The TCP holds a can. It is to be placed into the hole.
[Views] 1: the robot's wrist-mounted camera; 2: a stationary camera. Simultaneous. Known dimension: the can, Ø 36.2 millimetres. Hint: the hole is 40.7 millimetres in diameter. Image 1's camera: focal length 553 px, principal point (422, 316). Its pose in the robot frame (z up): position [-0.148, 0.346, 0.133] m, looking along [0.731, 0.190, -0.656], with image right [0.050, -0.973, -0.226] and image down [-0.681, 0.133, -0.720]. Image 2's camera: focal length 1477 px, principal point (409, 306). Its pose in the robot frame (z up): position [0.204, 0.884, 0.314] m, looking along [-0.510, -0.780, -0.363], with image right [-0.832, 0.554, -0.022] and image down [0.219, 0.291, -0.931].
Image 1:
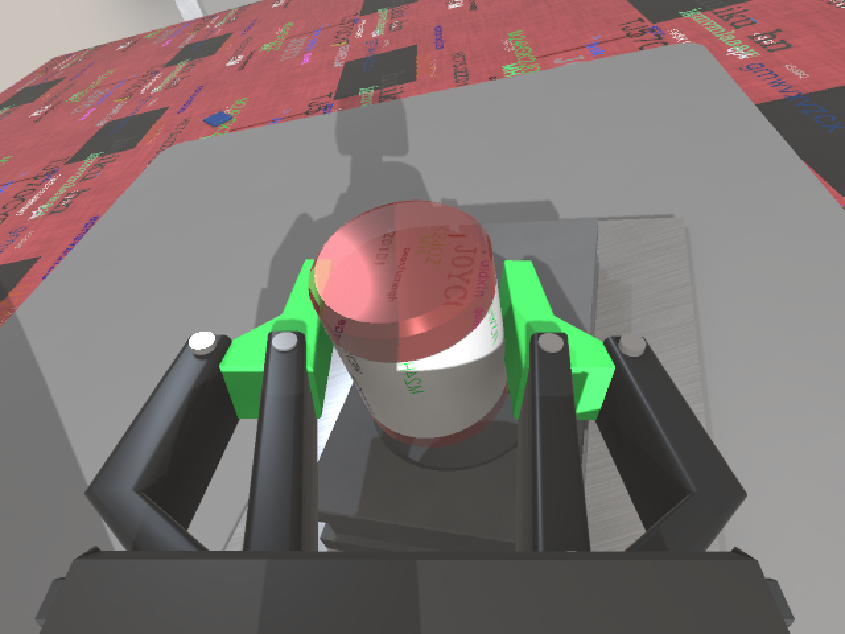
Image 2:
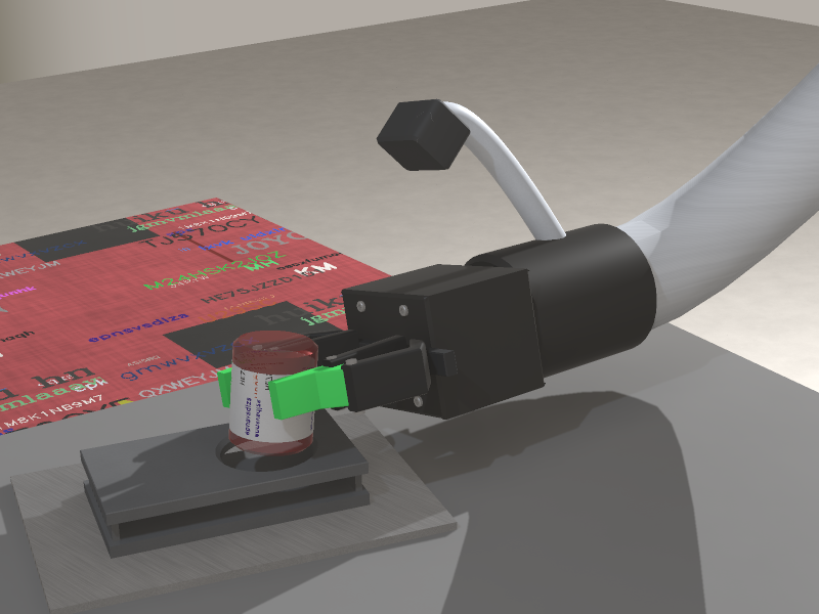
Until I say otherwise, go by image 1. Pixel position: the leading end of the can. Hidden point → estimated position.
(437, 384)
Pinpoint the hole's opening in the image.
(456, 393)
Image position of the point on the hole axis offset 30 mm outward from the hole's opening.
(431, 307)
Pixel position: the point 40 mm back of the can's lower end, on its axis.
(402, 277)
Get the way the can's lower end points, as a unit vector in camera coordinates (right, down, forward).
[0.19, 0.62, 0.76]
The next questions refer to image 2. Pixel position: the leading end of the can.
(270, 442)
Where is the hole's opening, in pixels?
(266, 447)
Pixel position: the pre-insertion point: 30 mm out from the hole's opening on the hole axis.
(262, 384)
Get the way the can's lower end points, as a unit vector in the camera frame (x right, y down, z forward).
[-0.07, 0.96, 0.26]
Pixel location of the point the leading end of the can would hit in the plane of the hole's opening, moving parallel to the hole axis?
(271, 451)
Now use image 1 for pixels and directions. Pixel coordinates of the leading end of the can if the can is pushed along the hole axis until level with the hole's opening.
(441, 395)
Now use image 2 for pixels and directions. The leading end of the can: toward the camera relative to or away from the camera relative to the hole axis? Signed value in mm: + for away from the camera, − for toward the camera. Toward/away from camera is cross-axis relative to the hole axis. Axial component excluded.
-3.6
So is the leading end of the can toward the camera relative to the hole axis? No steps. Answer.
Yes
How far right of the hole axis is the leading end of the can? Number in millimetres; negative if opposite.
1.8
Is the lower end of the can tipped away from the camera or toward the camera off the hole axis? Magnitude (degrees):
Toward, 6°
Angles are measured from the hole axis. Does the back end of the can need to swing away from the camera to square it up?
No
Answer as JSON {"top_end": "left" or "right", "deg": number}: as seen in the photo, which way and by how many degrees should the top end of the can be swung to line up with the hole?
{"top_end": "left", "deg": 6}
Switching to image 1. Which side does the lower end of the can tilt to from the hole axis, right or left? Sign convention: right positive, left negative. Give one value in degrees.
0
